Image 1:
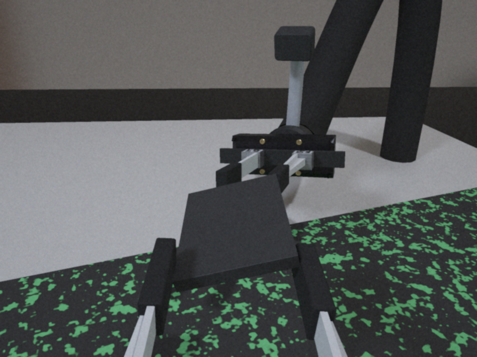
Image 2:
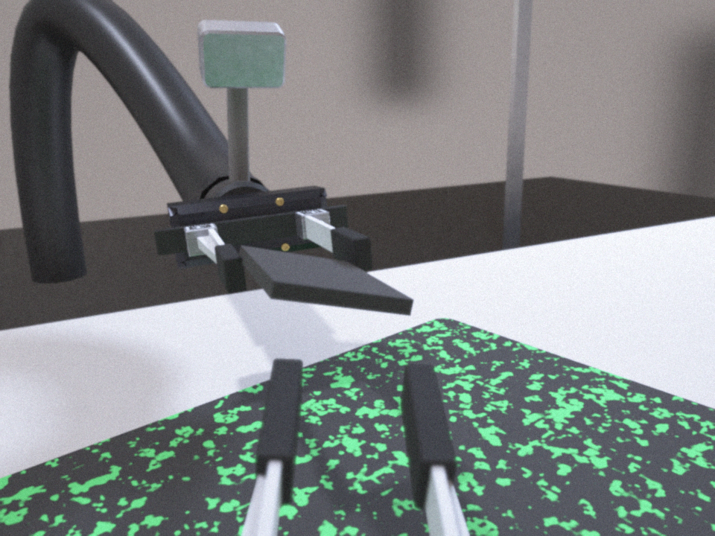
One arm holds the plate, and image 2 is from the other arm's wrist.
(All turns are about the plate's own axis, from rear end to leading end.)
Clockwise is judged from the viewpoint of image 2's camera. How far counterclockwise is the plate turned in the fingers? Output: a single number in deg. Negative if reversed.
-18
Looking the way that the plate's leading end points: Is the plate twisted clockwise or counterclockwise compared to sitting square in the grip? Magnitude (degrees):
counterclockwise, 18°
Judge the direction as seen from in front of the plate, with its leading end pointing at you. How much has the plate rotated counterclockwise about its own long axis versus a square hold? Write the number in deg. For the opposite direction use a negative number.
-18
